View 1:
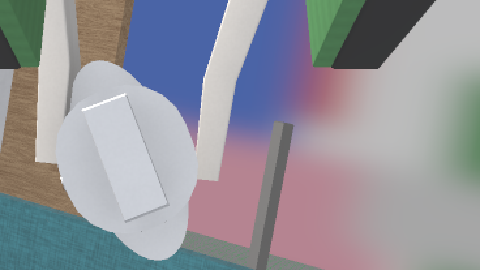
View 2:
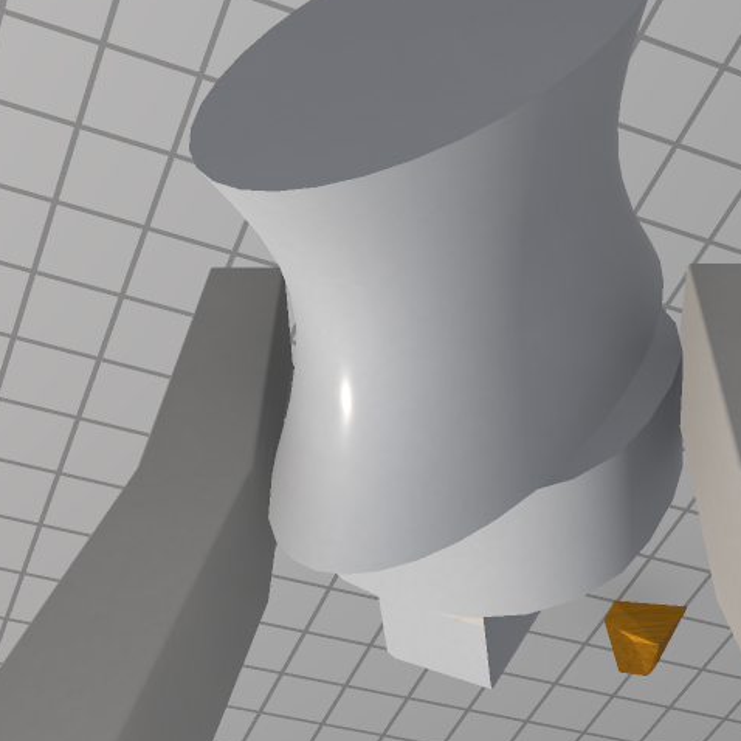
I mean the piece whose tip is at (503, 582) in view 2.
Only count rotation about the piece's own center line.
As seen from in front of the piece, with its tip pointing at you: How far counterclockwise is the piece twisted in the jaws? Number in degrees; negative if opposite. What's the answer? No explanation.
27
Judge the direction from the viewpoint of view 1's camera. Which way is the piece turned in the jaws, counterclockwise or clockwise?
Counterclockwise
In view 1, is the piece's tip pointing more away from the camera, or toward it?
Toward
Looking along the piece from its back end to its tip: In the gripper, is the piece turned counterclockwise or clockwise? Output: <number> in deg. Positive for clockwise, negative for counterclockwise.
27
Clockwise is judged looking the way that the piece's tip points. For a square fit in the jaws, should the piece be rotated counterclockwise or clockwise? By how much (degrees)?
Counterclockwise, 27 deg
